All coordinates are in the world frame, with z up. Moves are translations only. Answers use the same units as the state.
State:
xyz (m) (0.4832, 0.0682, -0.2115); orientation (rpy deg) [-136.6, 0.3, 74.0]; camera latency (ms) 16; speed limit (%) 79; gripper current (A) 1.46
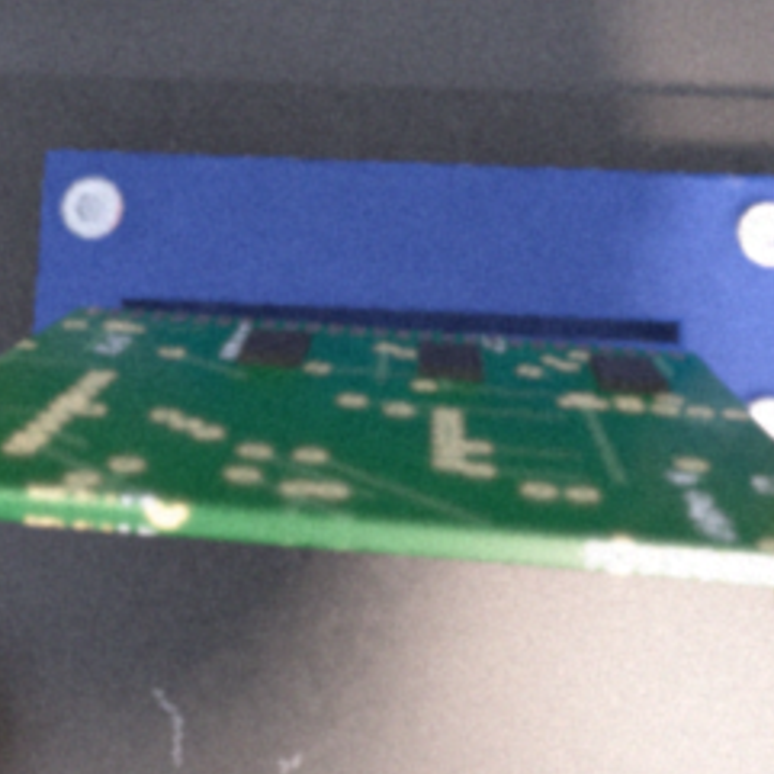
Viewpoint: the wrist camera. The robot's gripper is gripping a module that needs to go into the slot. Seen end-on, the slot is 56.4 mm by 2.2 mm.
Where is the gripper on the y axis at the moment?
0.0682 m
